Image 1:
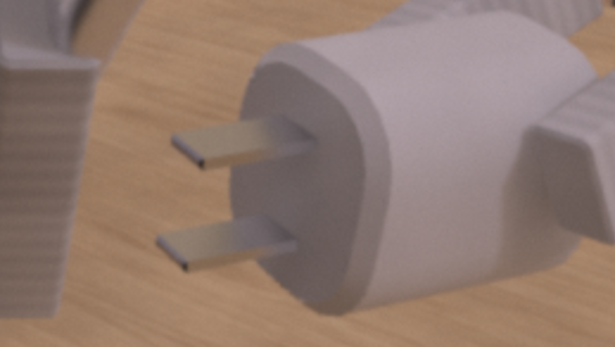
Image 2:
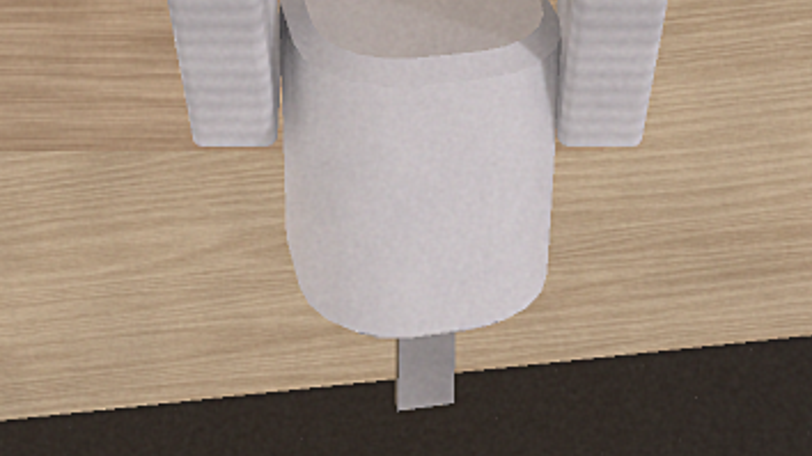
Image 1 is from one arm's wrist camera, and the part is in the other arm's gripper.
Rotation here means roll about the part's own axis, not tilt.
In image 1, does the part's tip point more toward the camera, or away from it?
toward
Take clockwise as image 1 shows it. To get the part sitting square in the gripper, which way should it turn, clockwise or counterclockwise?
counterclockwise
